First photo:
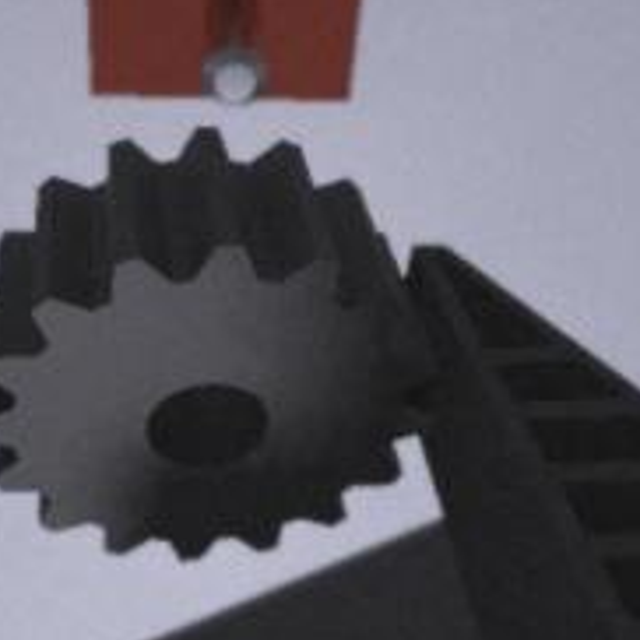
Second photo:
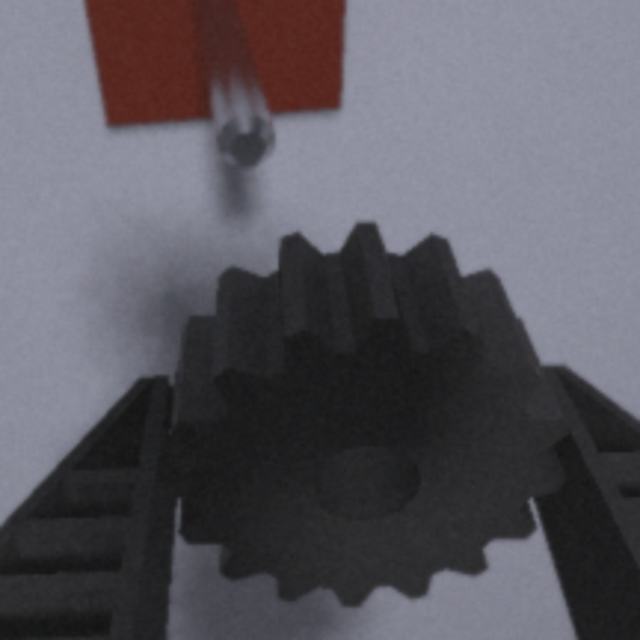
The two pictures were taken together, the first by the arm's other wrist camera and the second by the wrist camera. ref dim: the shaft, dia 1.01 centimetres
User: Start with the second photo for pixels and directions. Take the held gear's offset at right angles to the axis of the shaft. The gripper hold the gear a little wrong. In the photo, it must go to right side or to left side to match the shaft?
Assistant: Left side

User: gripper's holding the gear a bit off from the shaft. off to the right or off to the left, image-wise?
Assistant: to the right

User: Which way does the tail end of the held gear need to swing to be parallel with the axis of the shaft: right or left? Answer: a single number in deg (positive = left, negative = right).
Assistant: -5

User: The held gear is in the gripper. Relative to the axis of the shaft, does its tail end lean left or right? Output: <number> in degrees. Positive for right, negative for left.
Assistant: -5

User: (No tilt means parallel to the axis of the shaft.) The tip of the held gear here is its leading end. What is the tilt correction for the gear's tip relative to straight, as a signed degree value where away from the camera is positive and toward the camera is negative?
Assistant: -8°
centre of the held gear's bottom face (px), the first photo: [189, 299]
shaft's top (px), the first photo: [235, 83]
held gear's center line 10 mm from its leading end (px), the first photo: [199, 366]
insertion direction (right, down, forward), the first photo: [0.06, -0.54, 0.84]
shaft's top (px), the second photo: [248, 148]
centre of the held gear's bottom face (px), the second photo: [350, 378]
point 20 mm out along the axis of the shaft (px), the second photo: [264, 215]
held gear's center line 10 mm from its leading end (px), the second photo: [359, 434]
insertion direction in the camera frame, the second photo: [-0.17, -0.70, 0.69]
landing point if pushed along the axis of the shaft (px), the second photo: [281, 140]
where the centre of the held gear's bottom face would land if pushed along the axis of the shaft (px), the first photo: [198, 88]
